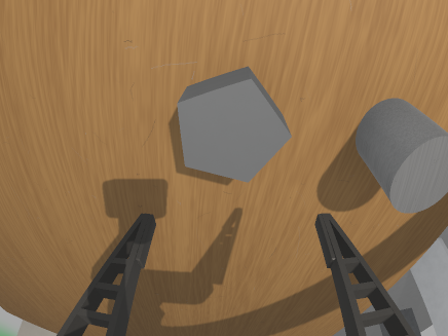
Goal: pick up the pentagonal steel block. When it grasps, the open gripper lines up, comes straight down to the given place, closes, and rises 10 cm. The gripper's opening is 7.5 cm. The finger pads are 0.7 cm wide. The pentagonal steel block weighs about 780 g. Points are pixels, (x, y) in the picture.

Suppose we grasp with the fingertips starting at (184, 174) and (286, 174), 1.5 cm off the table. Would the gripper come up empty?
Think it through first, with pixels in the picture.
Way in: clear.
Between the pads: nothing. They close 0.3 cm to the side of it.
Answer: Yes
